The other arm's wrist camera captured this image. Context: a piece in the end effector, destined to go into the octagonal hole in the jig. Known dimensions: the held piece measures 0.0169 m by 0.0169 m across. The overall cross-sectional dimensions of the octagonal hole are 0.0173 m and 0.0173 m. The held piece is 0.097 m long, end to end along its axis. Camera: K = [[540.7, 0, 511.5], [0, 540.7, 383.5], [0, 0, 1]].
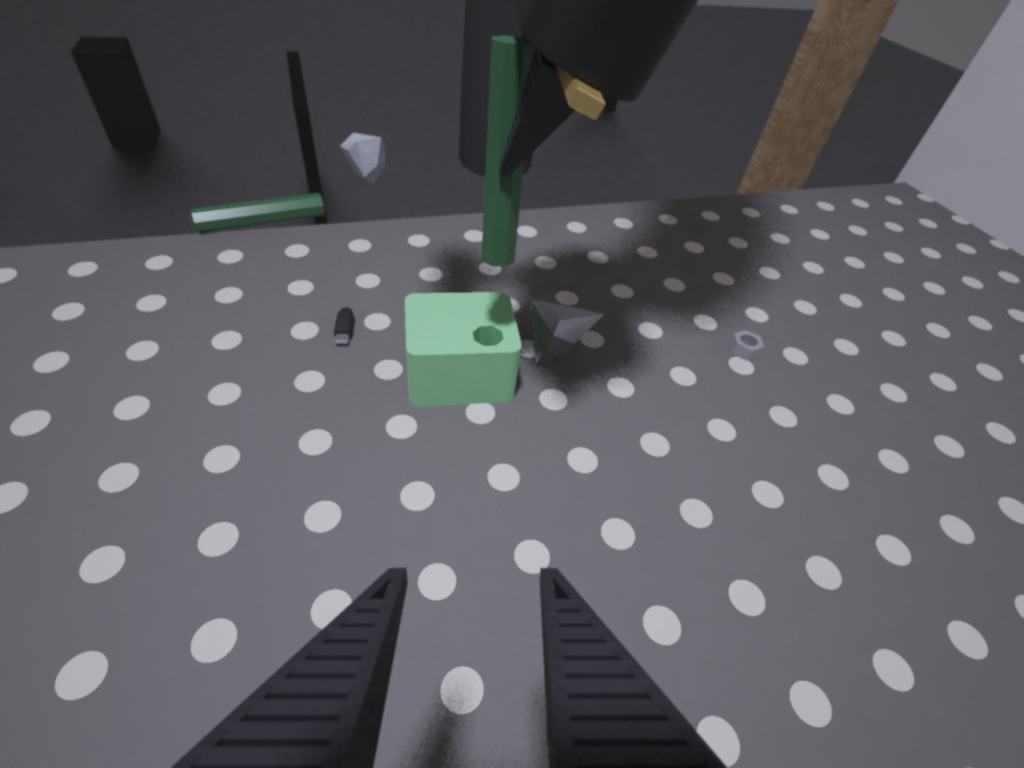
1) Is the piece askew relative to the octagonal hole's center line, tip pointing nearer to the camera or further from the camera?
Nearer
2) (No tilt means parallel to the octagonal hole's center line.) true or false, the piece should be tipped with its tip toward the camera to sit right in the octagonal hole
false
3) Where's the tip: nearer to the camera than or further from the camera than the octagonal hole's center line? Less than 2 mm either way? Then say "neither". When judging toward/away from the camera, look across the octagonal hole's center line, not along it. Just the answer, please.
Further
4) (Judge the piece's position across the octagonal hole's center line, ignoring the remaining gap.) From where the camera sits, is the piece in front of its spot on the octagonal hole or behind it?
behind
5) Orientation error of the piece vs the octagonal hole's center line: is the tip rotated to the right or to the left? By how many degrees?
1° right
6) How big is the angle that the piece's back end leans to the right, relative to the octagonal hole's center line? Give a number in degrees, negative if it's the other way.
-1
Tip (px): [497, 258]
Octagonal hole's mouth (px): [488, 335]
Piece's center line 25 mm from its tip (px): [501, 212]
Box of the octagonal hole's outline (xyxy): [472, 325, 503, 345]
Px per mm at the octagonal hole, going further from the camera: 1.2
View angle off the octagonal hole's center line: 48°
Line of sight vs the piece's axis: 62°
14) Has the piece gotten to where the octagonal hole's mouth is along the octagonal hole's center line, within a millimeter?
No
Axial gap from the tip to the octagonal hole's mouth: 49.7 mm
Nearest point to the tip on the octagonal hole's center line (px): [494, 262]
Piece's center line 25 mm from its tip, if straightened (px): [502, 214]
